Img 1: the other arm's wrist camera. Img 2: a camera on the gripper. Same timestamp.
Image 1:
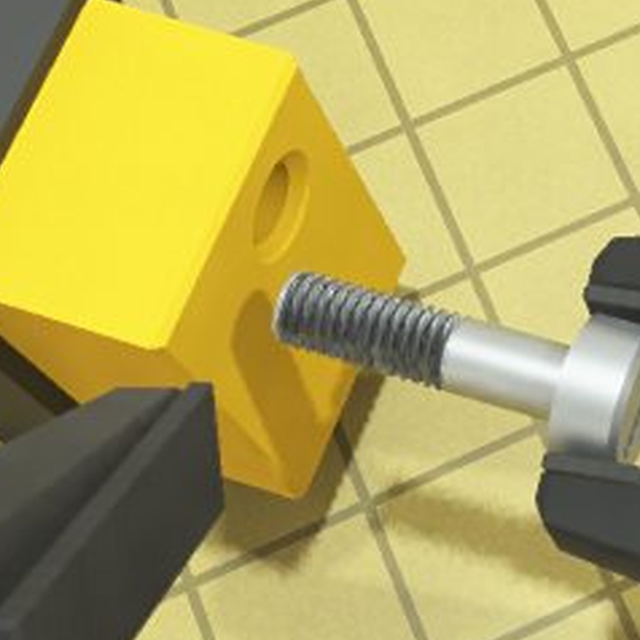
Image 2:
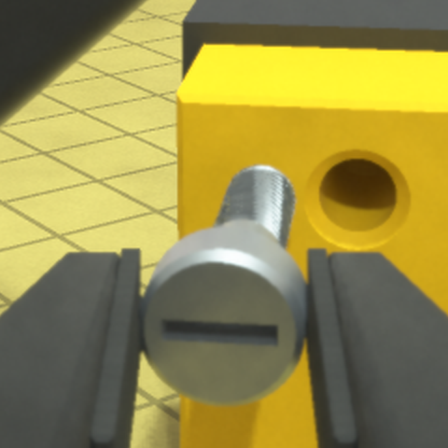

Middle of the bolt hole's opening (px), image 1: x=281, y=206
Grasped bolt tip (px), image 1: x=290, y=305
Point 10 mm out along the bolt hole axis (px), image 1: x=371, y=233
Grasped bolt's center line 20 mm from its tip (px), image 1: x=476, y=359
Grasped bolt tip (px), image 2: x=261, y=197
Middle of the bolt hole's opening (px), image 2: x=357, y=200
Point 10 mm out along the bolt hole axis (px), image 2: x=351, y=231
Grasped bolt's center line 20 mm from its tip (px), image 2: x=241, y=262
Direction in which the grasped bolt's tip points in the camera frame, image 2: [0.12, -0.29, 0.95]
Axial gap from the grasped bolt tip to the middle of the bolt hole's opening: 6 mm
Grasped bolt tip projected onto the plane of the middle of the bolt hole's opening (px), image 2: x=267, y=179
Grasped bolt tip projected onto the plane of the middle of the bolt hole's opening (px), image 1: x=234, y=288

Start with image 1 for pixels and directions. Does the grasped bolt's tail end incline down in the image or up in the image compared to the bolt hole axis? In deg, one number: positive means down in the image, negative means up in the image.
-1.0

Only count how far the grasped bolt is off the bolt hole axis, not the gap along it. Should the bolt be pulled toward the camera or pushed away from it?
pushed

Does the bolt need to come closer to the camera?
No.

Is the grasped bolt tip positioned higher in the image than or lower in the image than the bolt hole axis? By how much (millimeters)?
9 mm lower

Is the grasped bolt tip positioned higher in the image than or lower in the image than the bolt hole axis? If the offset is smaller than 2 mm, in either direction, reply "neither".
Lower

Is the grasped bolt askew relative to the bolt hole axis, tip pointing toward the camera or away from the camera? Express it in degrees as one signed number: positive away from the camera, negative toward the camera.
1.0

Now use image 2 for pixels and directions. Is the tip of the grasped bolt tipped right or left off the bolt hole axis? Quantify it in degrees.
0.4° left

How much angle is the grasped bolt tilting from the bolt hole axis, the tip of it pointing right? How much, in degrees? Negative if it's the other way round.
-0.4
